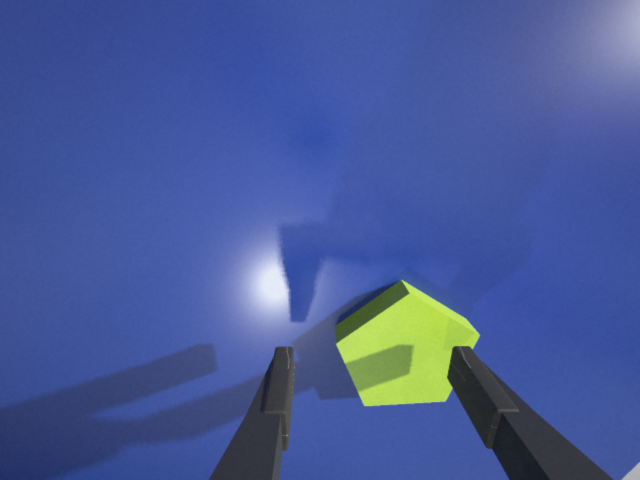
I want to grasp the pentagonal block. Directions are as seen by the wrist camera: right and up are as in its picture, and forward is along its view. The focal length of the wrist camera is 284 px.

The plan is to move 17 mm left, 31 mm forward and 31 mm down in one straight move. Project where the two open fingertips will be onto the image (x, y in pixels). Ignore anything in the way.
(267, 395) and (390, 395)

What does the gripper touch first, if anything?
The pentagonal block
